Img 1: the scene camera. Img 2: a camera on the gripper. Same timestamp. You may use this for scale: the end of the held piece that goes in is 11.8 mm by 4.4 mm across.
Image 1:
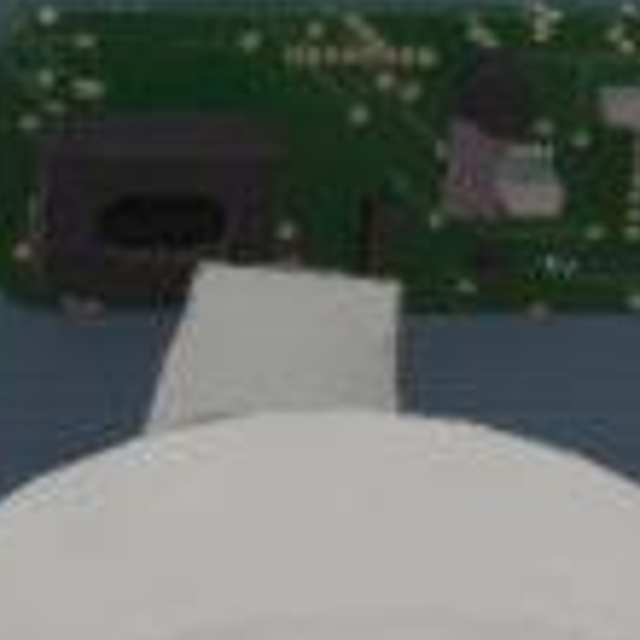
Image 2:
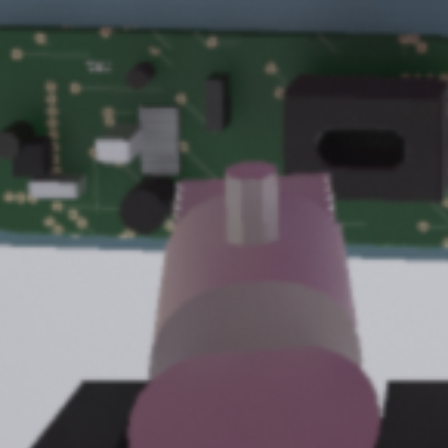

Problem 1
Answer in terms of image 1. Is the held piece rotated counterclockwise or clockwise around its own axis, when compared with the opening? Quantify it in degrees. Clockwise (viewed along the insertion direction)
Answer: 0°

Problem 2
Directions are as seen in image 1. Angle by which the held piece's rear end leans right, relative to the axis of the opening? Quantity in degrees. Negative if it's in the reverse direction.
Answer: -13

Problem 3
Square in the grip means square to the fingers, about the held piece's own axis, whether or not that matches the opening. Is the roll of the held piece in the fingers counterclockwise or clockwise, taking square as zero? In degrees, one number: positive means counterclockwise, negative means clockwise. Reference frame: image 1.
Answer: 0

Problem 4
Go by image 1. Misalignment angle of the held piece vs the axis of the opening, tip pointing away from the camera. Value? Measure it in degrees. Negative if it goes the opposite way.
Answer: 7

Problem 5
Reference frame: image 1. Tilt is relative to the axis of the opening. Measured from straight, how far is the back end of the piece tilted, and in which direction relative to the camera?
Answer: 7°, toward the camera
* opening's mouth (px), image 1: (162, 226)
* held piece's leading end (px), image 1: (304, 287)
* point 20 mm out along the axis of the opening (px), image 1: (189, 308)
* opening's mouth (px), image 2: (361, 149)
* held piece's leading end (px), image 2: (255, 191)
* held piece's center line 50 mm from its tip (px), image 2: (256, 356)
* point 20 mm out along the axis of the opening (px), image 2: (334, 194)
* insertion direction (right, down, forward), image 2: [0.09, -0.17, 0.98]
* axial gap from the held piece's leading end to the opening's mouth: 17 mm
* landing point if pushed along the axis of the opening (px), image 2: (283, 153)
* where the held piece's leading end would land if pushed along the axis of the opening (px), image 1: (277, 218)

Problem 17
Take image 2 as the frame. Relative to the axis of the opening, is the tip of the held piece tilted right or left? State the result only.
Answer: left
